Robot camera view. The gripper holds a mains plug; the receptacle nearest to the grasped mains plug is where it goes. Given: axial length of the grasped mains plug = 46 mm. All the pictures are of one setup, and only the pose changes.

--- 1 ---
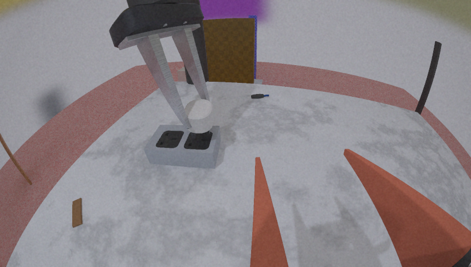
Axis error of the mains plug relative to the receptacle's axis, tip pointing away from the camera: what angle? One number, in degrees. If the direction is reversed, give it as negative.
10.4

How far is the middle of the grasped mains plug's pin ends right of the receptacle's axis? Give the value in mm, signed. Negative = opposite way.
7

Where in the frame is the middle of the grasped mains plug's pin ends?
x=202, y=132

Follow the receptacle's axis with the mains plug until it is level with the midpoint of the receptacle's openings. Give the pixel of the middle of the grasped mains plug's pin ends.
x=202, y=135

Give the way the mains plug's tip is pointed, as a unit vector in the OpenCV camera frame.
[-0.02, 0.69, 0.73]

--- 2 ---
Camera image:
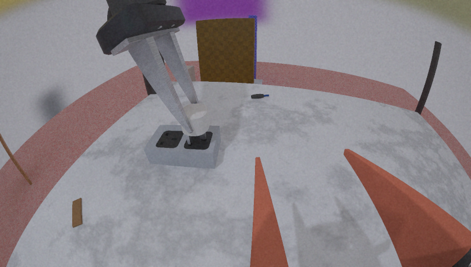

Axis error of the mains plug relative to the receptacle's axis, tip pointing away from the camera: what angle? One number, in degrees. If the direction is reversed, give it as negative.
0.0

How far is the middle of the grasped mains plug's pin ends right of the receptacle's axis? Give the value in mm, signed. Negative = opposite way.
0

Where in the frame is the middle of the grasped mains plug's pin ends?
x=198, y=138

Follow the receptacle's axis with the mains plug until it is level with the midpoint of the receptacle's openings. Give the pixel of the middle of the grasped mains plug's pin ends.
x=198, y=139

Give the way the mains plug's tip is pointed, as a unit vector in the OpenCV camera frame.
[0.02, 0.81, 0.59]

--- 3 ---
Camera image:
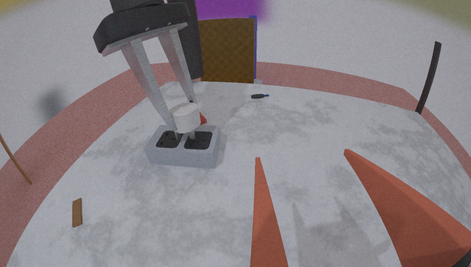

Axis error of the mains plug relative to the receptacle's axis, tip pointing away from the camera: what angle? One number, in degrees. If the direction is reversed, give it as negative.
-5.0

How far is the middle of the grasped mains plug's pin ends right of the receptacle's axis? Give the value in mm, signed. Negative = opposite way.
-13

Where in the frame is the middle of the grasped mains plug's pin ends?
x=188, y=137

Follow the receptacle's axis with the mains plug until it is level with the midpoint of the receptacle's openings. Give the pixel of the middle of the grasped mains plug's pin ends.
x=189, y=139

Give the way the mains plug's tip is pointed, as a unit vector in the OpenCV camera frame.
[0.03, 0.85, 0.52]
